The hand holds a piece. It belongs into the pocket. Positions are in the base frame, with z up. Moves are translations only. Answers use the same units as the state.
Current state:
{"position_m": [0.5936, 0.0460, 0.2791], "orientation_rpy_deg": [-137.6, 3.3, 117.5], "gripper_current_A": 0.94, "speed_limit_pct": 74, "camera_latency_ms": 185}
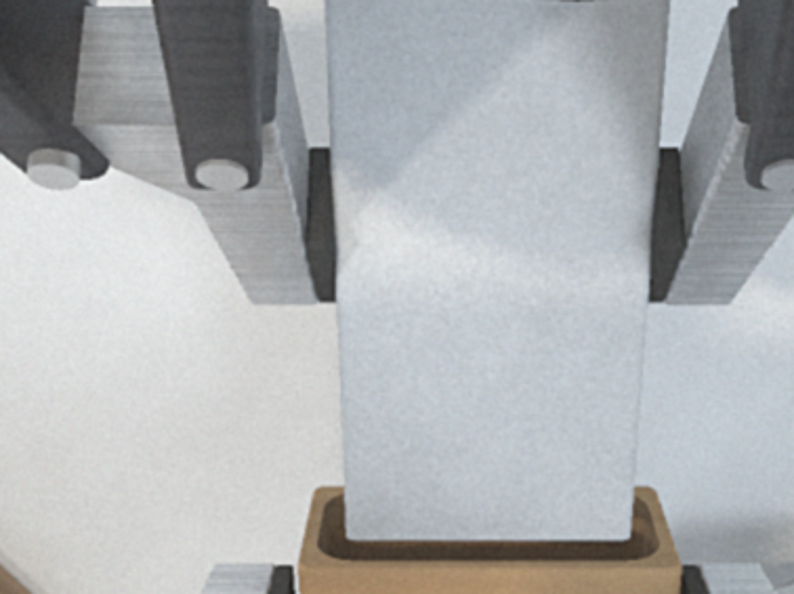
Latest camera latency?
185 ms
